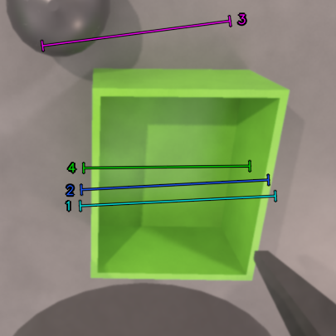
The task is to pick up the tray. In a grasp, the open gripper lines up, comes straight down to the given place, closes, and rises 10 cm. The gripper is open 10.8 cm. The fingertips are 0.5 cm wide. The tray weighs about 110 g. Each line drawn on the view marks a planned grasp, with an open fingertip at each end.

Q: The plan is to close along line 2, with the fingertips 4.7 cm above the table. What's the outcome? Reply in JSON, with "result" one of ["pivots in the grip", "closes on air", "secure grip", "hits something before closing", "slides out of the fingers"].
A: {"result": "secure grip"}
